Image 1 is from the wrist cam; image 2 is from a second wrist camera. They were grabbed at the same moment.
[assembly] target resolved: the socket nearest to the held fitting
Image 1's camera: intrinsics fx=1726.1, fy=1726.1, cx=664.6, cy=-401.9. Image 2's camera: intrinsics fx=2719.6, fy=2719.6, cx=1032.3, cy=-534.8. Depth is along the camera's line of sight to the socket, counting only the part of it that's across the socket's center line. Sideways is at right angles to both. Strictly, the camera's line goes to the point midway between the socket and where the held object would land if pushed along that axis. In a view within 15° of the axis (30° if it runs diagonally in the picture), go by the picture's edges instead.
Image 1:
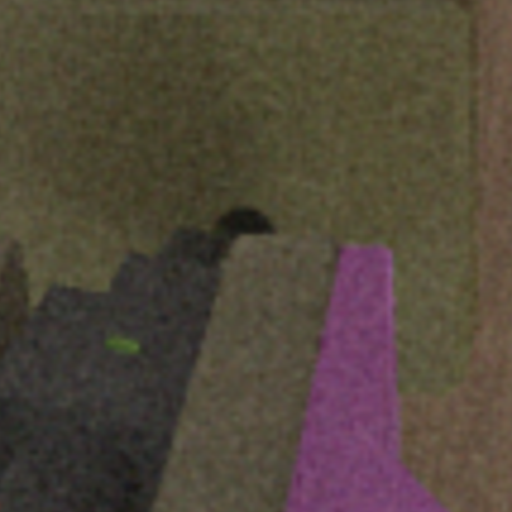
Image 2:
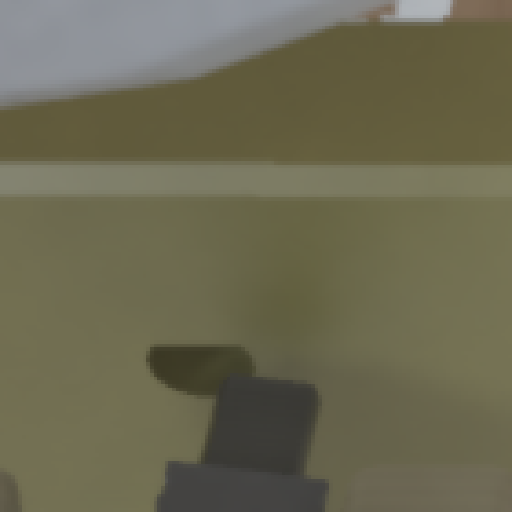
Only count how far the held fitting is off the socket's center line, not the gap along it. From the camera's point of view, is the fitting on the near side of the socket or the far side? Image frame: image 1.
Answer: The far side.
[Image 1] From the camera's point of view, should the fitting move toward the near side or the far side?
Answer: Toward the near side.
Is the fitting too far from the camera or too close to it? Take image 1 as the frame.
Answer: Too far from the camera, by 2 mm.
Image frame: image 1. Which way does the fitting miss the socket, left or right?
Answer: left
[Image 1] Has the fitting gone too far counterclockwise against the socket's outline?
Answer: No
